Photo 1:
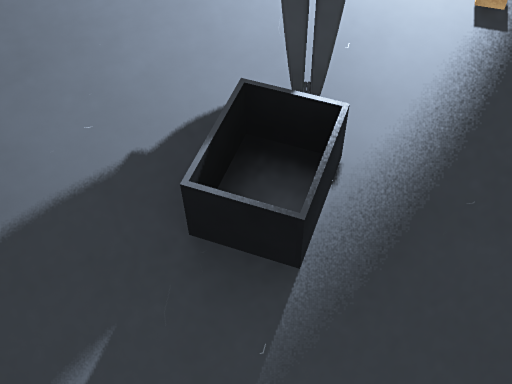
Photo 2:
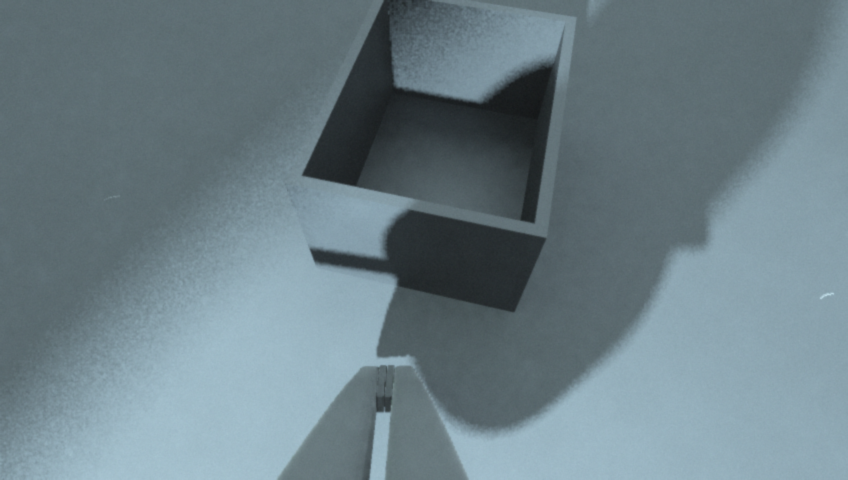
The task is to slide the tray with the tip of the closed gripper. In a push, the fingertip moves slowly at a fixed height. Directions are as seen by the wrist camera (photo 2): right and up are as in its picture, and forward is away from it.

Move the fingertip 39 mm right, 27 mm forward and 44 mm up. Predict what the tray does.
It slides, and turns counterclockwise by about 15° (seen from above).

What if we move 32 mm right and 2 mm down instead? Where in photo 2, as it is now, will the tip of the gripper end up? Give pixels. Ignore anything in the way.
[479, 377]

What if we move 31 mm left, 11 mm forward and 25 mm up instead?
[306, 296]
